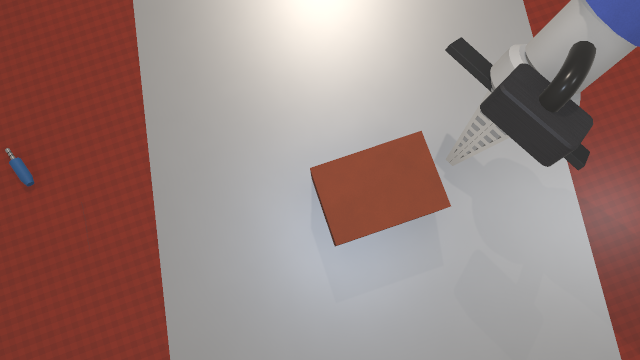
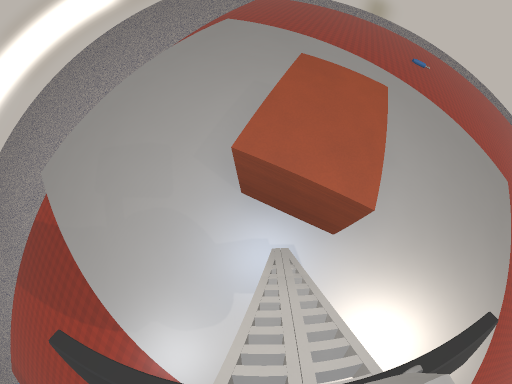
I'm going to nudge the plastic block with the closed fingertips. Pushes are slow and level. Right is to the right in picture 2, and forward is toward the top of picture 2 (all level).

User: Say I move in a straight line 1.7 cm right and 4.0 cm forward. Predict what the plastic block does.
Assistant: It slides along with almost no turn.

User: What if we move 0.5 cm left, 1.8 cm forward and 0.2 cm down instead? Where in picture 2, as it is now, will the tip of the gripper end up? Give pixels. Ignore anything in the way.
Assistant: (269, 221)
